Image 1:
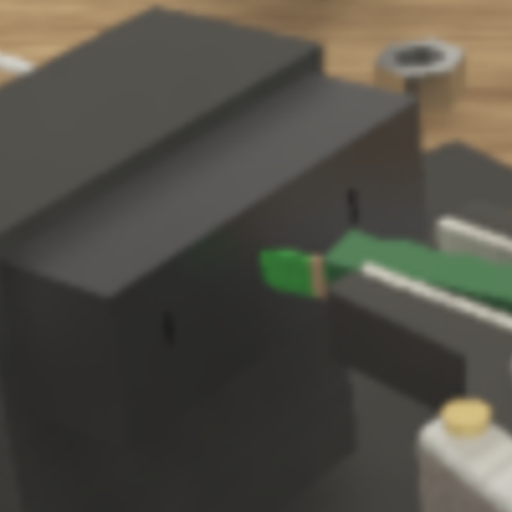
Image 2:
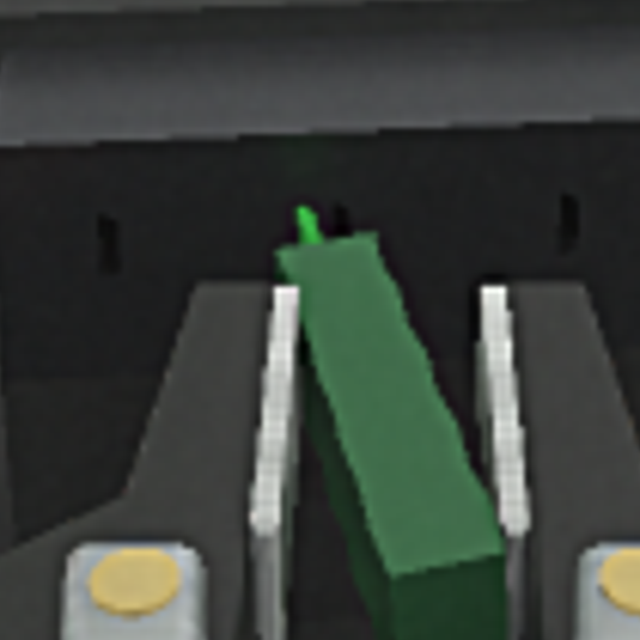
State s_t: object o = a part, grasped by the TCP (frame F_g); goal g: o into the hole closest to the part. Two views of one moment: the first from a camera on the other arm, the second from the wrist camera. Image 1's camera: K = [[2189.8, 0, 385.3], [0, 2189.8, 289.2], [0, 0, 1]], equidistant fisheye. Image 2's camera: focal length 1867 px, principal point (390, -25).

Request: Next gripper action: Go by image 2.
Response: Swing the part's tail end 8° to the left, pivoting on its tip. Twist it 4° clockwise, as seen from its tail end. Shift the part 2.9 mm to the right and 2.7 mm further from the camera. Then slide it straight in.
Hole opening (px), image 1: (265, 266)
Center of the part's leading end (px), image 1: (264, 264)
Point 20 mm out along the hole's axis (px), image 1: (399, 308)
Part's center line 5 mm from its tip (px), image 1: (300, 272)
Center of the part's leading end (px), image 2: (302, 226)
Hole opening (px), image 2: (341, 235)
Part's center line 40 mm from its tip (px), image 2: (432, 577)
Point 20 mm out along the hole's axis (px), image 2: (362, 386)
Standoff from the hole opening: 2.6 mm
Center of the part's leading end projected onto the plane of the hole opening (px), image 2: (300, 209)
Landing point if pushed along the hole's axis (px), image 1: (247, 259)
